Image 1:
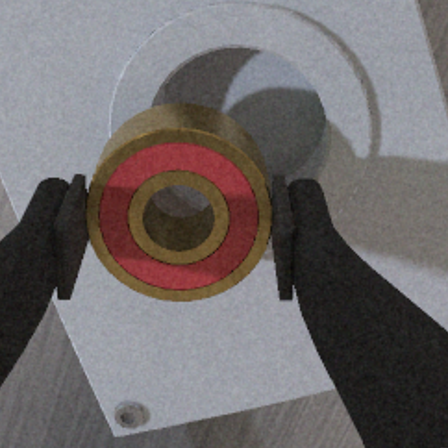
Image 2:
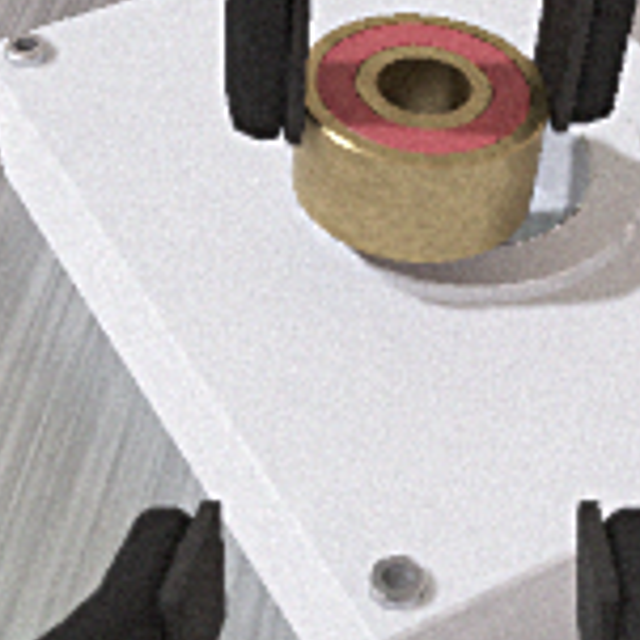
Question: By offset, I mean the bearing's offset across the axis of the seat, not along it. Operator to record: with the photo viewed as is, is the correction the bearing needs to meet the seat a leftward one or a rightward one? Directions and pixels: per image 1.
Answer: Rightward

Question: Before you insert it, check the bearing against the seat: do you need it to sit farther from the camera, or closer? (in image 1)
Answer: Closer

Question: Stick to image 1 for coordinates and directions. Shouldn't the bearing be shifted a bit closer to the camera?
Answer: Yes

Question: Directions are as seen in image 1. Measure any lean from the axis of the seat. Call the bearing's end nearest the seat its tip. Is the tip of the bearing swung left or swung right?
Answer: It's swung left.

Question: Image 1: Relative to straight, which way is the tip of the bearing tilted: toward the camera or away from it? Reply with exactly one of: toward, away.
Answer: away
